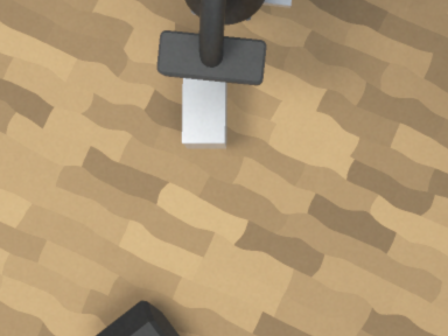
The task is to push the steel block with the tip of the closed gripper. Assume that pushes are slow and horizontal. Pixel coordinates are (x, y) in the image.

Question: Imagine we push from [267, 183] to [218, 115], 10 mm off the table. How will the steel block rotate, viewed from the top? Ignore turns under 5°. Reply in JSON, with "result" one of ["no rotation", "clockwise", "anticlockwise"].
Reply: {"result": "clockwise"}
